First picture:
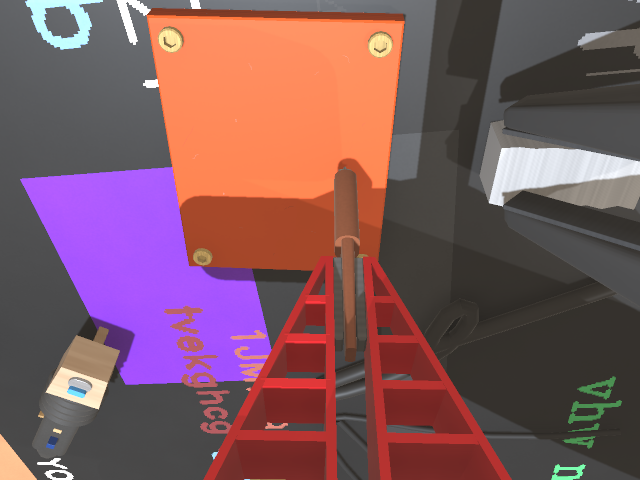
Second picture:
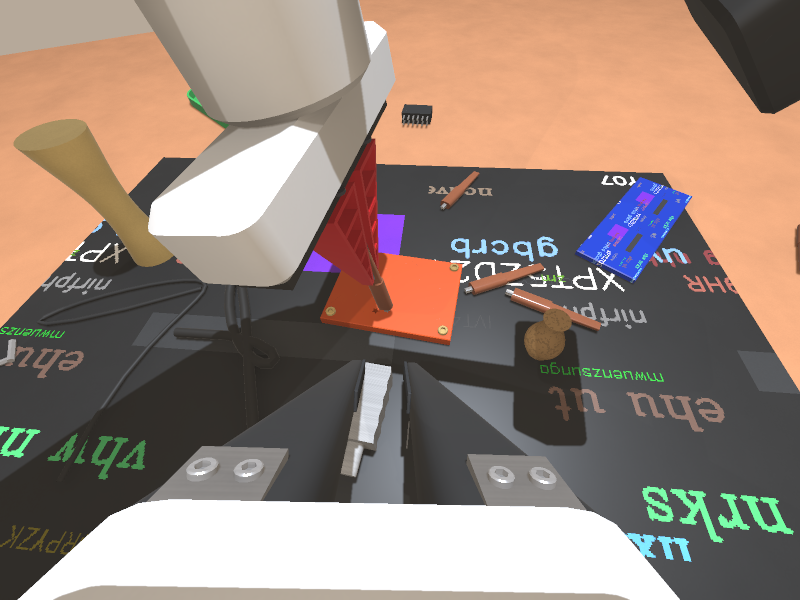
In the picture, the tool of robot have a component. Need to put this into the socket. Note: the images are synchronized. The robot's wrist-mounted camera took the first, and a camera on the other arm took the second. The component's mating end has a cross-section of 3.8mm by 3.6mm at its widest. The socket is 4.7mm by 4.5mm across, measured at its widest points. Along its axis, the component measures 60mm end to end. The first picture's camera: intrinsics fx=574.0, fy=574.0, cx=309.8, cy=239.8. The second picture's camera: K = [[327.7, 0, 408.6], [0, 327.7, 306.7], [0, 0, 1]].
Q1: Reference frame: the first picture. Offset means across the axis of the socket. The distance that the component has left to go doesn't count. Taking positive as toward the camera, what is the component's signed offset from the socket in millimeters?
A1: +7.8 mm
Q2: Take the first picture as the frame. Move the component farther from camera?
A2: Yes
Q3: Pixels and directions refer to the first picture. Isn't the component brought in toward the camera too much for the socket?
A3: Yes
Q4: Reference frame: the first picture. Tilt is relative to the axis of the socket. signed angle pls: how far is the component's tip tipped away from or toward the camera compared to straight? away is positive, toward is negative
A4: -9°
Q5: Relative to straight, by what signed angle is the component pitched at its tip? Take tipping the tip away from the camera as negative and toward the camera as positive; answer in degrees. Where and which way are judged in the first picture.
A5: +9°
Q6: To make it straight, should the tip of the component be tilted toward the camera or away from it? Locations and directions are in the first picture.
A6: The tip should be tilted 9° away from the camera.
